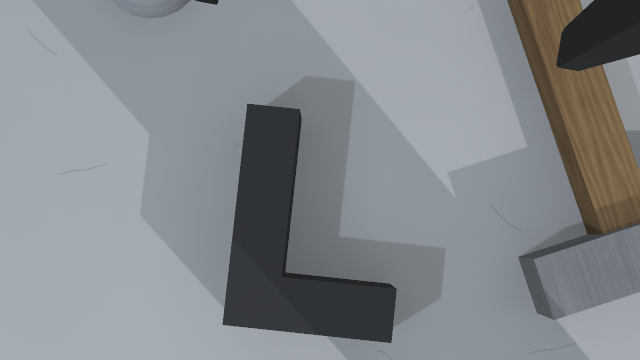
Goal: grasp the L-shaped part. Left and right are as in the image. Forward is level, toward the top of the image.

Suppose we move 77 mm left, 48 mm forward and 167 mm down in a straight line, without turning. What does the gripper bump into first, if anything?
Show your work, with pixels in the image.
Path of the gripper's tip: (389, 18) to (176, 11)
Height above the table: 181 mm to 14 mm
Nothing is in the way.
Answer: Nothing
